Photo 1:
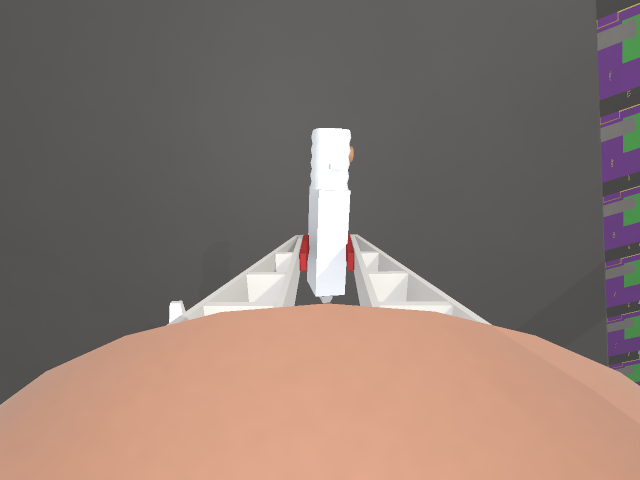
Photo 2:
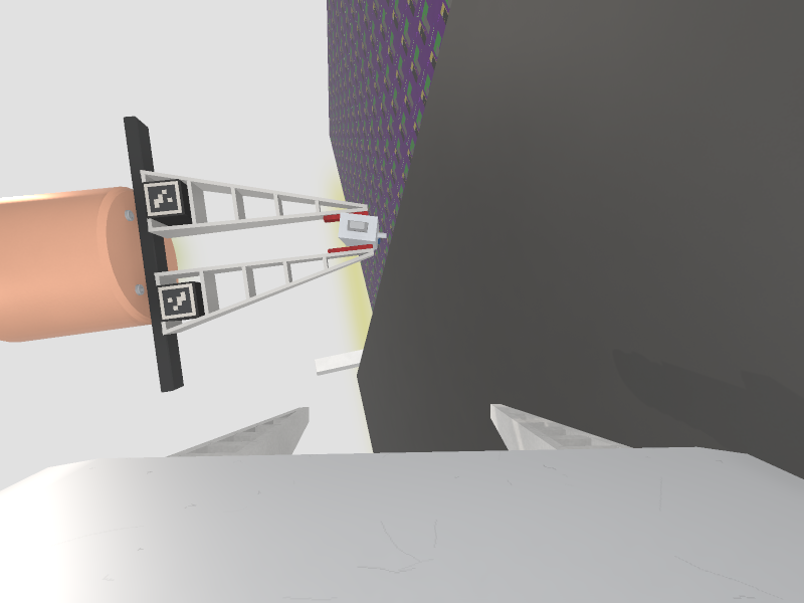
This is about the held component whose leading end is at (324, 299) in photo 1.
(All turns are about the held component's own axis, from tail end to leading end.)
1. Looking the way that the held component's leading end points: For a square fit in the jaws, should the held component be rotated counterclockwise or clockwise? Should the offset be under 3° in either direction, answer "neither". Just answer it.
clockwise

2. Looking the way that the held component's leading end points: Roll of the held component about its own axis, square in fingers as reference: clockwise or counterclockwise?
counterclockwise
